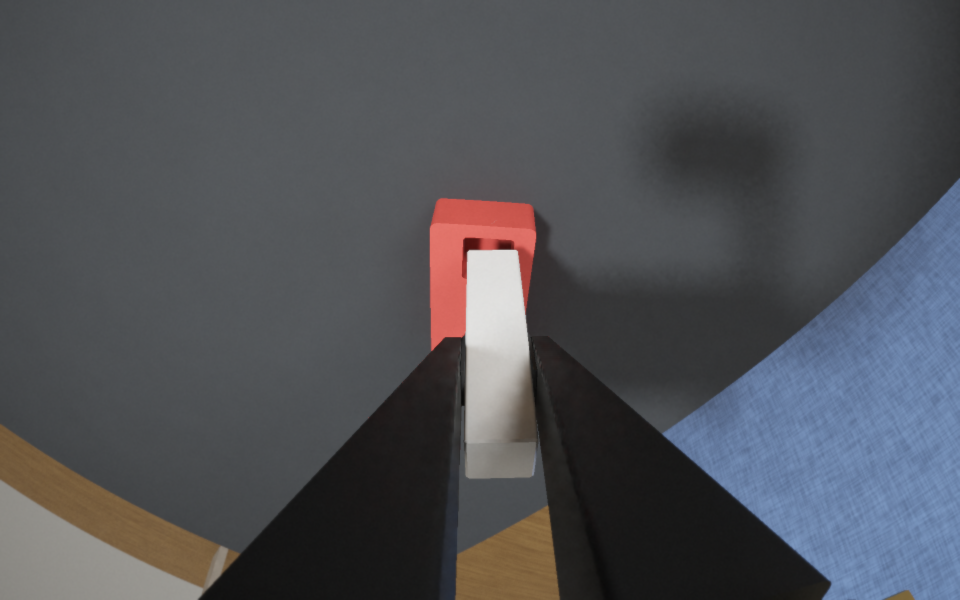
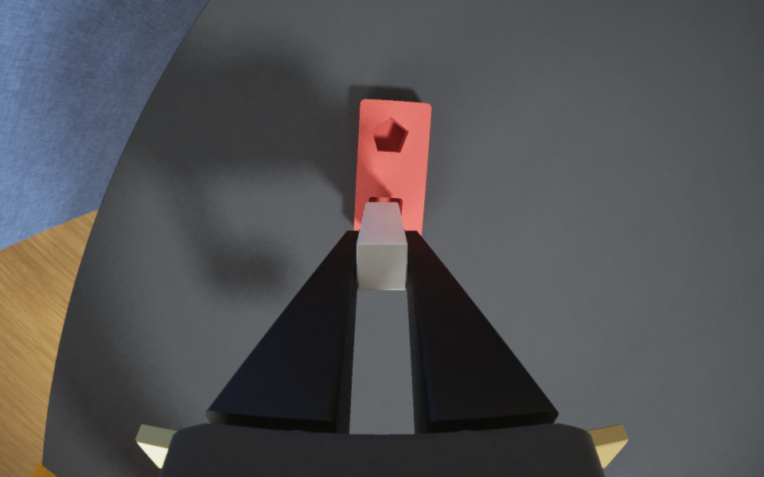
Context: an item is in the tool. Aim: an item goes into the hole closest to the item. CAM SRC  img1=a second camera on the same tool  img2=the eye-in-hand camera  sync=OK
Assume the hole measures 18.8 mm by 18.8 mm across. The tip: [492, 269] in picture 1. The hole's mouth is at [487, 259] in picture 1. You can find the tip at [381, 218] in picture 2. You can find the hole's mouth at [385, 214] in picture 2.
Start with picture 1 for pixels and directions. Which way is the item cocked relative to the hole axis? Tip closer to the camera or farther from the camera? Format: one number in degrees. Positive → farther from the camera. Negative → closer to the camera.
-0.4

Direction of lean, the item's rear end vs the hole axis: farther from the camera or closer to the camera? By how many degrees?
0.4° farther

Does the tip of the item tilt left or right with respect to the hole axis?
left

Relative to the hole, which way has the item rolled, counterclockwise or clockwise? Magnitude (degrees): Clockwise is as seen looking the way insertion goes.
3.4° counterclockwise

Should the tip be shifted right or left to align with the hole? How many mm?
2.0 mm left

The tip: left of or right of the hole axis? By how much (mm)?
2.0 mm right

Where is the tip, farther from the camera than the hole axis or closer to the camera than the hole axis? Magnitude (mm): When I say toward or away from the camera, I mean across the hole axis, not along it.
0.8 mm closer
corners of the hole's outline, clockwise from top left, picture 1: [463, 236], [514, 240], [510, 281], [461, 278]
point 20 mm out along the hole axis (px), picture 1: [485, 292]
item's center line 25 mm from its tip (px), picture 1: [494, 315]
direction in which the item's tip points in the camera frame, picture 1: [-0.01, -0.63, 0.77]
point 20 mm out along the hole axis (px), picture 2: [387, 222]
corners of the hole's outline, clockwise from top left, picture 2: [369, 196], [402, 198], [400, 231], [367, 229]
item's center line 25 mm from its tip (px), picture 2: [381, 229]
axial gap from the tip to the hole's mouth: 7.2 mm
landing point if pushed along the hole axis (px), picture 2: [381, 215]
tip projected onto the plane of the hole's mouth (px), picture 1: [492, 258]

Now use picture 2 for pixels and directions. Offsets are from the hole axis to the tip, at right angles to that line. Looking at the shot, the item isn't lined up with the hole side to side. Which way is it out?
Left

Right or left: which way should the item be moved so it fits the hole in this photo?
right
